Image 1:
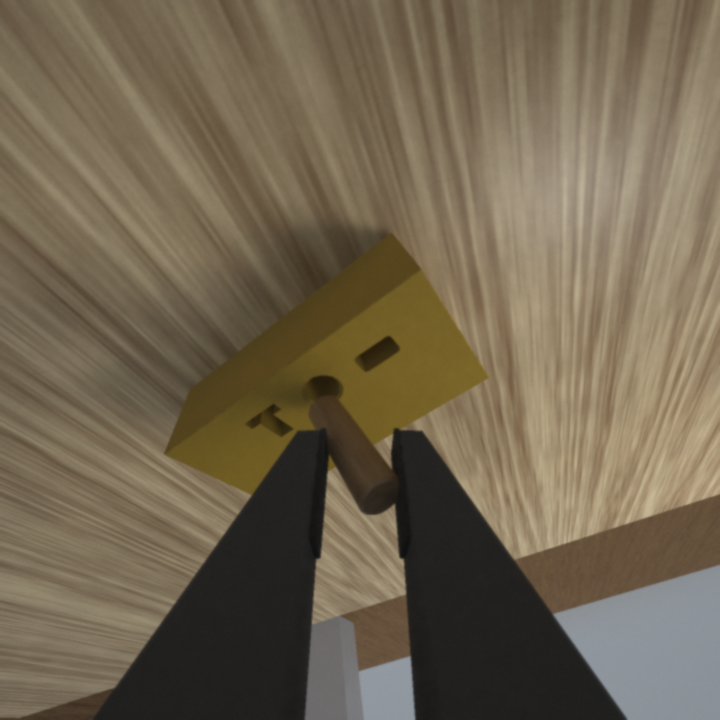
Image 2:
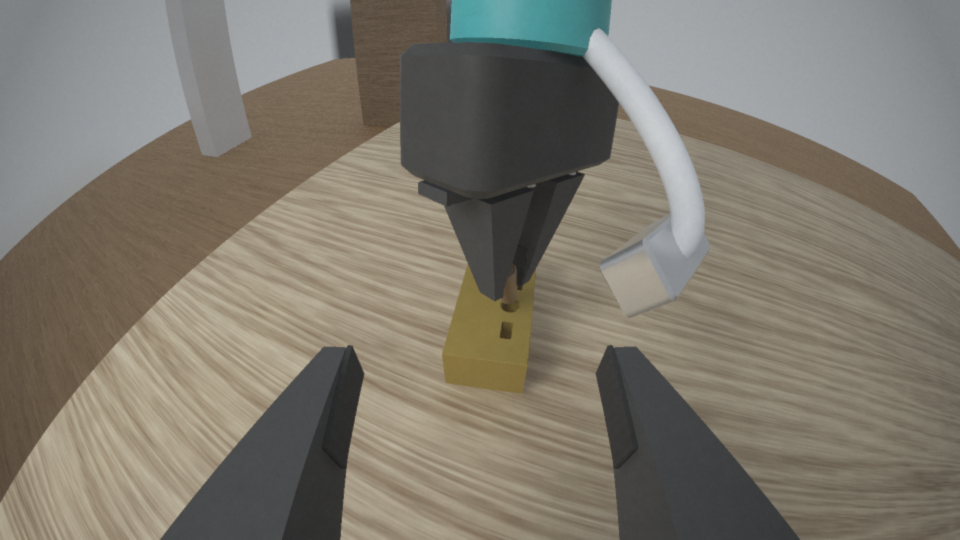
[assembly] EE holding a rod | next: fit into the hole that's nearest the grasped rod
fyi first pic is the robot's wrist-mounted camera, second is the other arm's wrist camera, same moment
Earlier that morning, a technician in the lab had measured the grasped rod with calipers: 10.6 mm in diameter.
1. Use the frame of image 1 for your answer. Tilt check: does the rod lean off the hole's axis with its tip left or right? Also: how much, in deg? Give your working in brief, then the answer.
Tip at x=324, y=409
30 mm back along its center line: x=369, y=479
If it were straight, that would be at x=332, y=503
The difference has a component of 38.7 px right
At about 4.37 px/mm, that's 38.7 / 4.37 = 8.9 mm
Its rear end leans asin(8.9 / 30) = 17° that way, so its tip points left
Answer: Left, 17 degrees

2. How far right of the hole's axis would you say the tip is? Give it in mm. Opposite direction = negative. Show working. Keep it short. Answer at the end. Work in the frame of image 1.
Tip at x=324, y=409, hole at x=322, y=391
Gap along the axis ≈ 6.0 mm
Pushed straight in, it lands at x=323, y=395
Its miss has a component of 0.5 px right
Scale that way ≈ 3.18 px/mm
Offset = 0.5 / 3.18 = 0.2 mm
Answer: 0.2

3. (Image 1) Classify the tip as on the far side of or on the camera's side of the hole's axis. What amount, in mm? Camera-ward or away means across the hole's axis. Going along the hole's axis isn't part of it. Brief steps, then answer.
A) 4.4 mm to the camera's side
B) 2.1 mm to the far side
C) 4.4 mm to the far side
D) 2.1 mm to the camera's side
Image 1: tip at x=324, y=409, hole at x=322, y=391
Image 2: tip at x=508, y=297, hole at x=510, y=305
Let g be the gap along the axis, d the offset away from image 1's camera, and s the offset to the right in image 1
s ≈ 0.1 mm
In image 1 it looks 5.6 mm out along the axis: 0.67 g + 0.74 d = 5.6
In image 2 it looks -1.7 mm across the axis (right is positive): -0.78 d - 0.62 s = -1.7
Solving: g = 6.0 mm, d = 2.1 mm
Answer: B

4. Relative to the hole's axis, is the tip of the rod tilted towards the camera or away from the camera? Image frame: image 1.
Away
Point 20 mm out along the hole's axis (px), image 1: x=326, y=441
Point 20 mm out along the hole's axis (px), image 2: x=512, y=282
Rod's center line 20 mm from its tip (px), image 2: x=507, y=282
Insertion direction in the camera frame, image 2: [-0.01, 0.75, 0.67]
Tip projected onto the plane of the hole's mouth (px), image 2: x=507, y=303

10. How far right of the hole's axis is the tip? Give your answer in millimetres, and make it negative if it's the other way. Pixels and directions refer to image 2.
-1.7

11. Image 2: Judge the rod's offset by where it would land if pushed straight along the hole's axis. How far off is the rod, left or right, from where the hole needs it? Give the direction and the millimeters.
1.7 mm left
